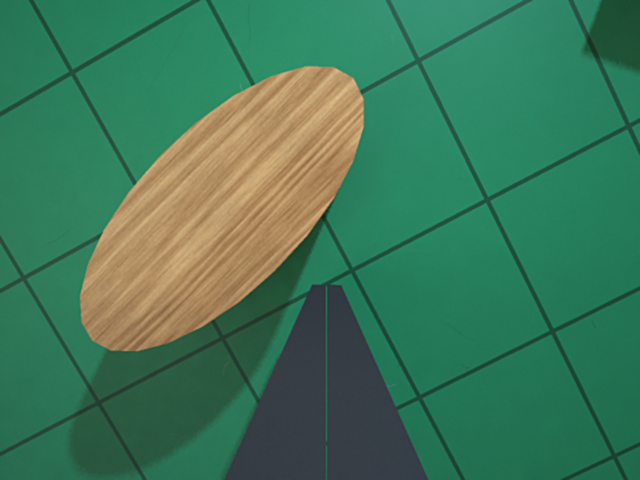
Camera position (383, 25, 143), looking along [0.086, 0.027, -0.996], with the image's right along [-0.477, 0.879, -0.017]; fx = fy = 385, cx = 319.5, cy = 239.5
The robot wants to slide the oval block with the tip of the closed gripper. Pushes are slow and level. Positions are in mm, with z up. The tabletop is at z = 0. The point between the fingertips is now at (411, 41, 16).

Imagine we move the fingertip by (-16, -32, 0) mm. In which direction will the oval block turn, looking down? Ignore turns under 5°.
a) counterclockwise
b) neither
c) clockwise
a
